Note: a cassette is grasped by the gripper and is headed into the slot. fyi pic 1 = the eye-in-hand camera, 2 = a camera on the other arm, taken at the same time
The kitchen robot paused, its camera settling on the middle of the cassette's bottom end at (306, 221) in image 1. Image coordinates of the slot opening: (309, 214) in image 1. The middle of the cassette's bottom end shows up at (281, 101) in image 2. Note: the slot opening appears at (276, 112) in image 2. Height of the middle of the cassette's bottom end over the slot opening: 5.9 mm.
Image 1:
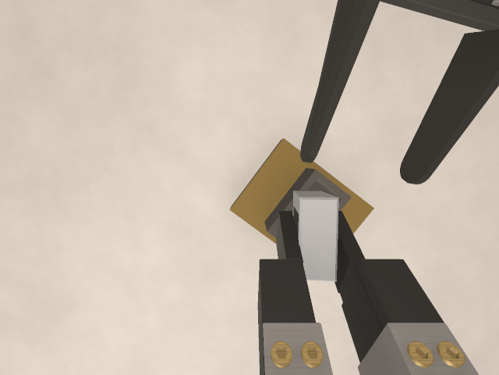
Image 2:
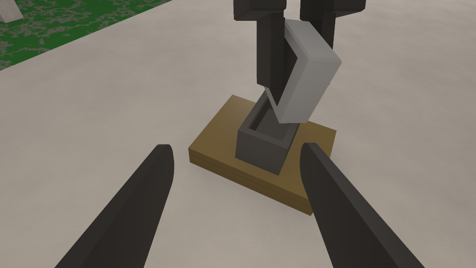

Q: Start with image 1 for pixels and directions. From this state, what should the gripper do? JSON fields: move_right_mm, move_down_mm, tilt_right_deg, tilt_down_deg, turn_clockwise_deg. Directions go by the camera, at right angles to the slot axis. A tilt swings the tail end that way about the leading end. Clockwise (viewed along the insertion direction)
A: {"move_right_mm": 2.9, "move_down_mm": -2.7, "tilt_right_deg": 6, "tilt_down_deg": 3, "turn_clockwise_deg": 37}
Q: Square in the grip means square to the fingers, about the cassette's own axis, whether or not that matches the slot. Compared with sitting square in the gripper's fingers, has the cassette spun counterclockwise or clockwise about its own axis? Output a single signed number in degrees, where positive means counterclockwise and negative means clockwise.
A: 0
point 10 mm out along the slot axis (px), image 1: (313, 218)
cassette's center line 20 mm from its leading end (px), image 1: (311, 229)
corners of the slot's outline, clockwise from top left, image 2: (272, 91), (300, 100), (281, 139), (249, 127)
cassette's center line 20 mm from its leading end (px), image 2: (294, 71)
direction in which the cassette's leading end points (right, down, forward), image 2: [-0.19, 0.65, 0.73]
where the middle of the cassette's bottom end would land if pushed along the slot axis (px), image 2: (279, 109)
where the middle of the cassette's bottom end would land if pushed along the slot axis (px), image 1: (304, 218)
